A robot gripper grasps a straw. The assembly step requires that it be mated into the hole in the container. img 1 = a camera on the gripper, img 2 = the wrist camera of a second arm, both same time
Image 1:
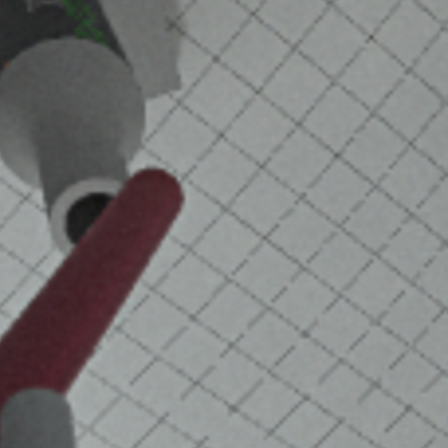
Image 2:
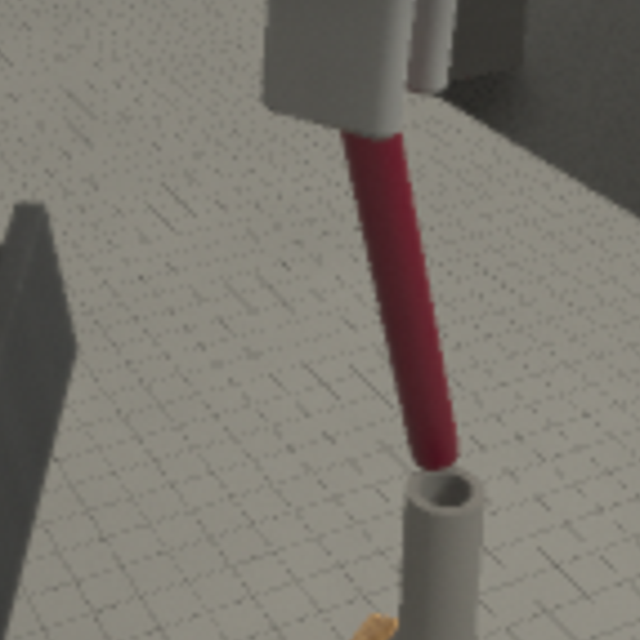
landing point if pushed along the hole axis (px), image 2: (434, 458)
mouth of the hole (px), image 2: (445, 489)
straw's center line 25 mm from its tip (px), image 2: (417, 364)
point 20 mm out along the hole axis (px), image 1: (112, 278)
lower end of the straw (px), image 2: (434, 450)
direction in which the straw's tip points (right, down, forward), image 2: [0.19, 0.78, 0.59]
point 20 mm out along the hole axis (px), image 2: (450, 396)

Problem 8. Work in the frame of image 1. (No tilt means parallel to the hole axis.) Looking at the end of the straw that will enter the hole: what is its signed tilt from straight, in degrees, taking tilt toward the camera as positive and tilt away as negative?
-10.4°

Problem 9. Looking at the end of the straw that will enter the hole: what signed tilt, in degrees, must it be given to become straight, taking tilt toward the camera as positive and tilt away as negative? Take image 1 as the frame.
10.4°
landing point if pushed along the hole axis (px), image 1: (151, 192)

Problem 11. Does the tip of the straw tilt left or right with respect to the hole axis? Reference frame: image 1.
right

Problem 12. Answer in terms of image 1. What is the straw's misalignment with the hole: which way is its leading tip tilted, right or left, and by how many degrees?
Right, 18.1 degrees

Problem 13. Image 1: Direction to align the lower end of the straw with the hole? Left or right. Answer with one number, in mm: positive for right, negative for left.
-9.3

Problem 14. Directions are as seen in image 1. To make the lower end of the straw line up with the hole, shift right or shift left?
left
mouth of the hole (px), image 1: (97, 222)
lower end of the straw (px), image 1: (153, 196)

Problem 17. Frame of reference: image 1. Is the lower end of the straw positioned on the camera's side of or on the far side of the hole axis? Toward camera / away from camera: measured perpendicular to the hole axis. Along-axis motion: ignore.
camera's side

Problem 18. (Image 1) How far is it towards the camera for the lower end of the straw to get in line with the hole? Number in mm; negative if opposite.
-1.8
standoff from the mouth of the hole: 1.8 mm
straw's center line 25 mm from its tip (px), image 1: (114, 252)
